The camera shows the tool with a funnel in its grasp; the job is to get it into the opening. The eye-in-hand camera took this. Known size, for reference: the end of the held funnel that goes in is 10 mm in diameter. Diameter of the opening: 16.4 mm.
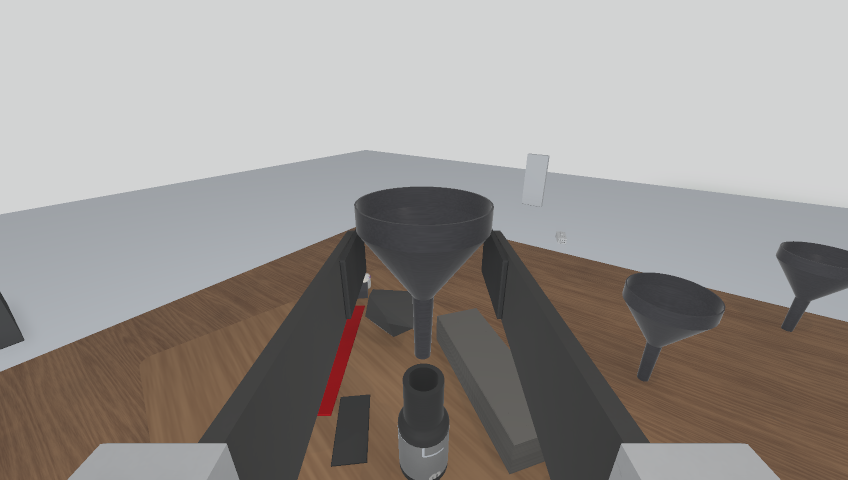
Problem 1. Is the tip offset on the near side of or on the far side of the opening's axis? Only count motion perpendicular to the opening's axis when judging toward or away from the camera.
near side

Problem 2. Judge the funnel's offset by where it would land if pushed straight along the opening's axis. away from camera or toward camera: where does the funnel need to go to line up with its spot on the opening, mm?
away from camera, 2 mm

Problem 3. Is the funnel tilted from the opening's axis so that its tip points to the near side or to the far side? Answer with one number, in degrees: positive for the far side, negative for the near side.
-1
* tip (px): [422, 353]
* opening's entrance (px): [423, 378]
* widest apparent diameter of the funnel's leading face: 16 px
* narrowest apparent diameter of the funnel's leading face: 11 px
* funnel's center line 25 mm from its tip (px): [423, 311]
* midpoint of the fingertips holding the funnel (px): [423, 247]
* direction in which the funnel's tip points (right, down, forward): [-0.01, 0.93, 0.38]
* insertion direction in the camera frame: [0.00, 0.92, 0.40]

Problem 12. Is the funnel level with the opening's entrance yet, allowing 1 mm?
no
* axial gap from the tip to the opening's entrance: 19 mm
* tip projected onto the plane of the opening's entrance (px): [422, 382]
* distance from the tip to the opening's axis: 2 mm
